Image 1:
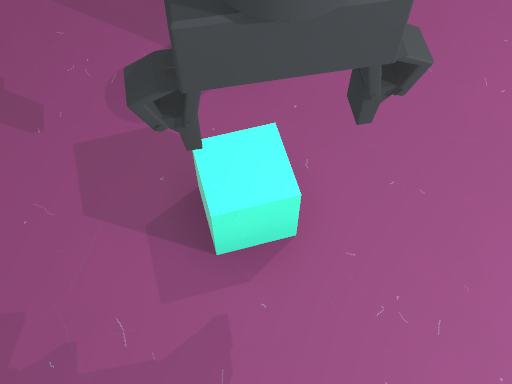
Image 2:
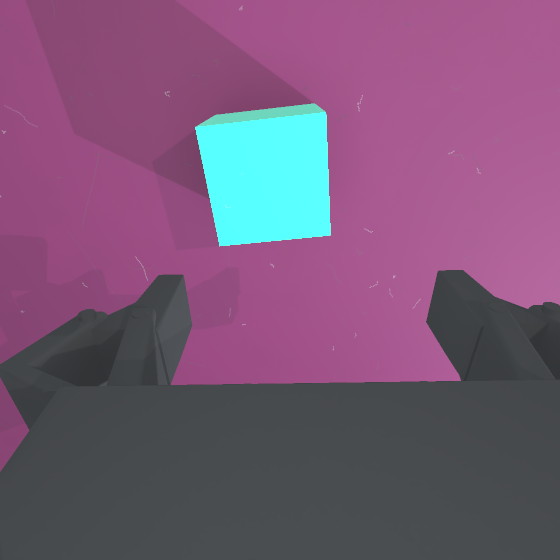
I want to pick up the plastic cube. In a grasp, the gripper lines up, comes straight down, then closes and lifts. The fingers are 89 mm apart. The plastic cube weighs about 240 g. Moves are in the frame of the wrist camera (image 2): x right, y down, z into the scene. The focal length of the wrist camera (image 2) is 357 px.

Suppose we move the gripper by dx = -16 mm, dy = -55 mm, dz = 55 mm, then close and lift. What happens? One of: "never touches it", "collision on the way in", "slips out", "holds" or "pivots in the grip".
never touches it

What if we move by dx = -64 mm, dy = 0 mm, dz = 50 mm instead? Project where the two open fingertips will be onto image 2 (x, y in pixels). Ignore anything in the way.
(87, 295) and (263, 292)

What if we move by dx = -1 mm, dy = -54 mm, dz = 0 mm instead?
(186, 155) and (429, 151)

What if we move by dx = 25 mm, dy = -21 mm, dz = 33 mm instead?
(260, 251) and (454, 248)

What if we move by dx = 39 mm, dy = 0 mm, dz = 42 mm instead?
(292, 296) and (476, 293)
